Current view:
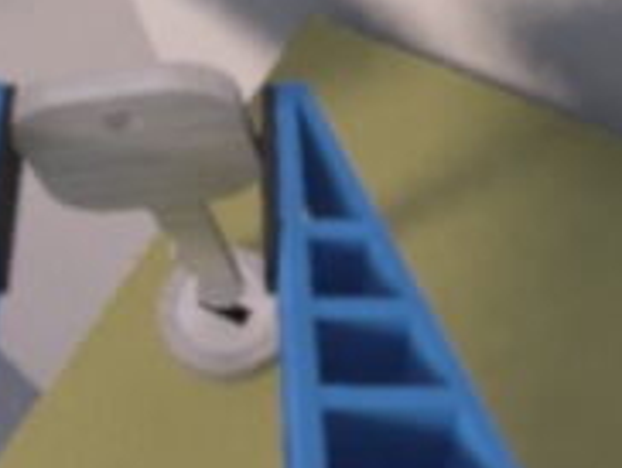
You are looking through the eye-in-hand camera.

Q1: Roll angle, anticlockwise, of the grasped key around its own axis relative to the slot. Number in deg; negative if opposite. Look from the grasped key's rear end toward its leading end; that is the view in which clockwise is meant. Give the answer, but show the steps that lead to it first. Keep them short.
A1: Across its leading end, its midline runs from x=215, y=298 to x=231, y=297
Matched to the slot, that would run from x=216, y=294 to x=230, y=301
So it's rolled about 31° anticlockwise
Answer: 31
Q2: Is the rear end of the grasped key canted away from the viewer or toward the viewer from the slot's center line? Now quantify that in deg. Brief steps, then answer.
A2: Leading end at x=223, y=298
50 mm back along its center line: x=127, y=118
If it were straight, that would be at x=191, y=71
The difference has a component of 32.2 px toward the viewer
At about 7.24 px/mm, that's 32.2 / 7.24 = 4.4 mm
Its rear end leans asin(4.4 / 50) = 5° that way, so its leading end points away from the viewer
Answer: 5° toward
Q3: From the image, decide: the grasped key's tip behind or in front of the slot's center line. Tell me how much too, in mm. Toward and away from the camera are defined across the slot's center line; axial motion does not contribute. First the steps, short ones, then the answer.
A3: Leading end at x=223, y=298, slot at x=225, y=307
Gap along the axis ≈ 2.7 mm
Pushed straight in, it lands at x=224, y=307
Its miss has a component of 0.0 px away from the viewer
Scale that way ≈ 6.59 px/mm
Offset = 0.0 / 6.59 = 0.0 mm
Answer: 0.0 mm
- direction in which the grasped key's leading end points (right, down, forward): [0.22, 0.61, 0.76]
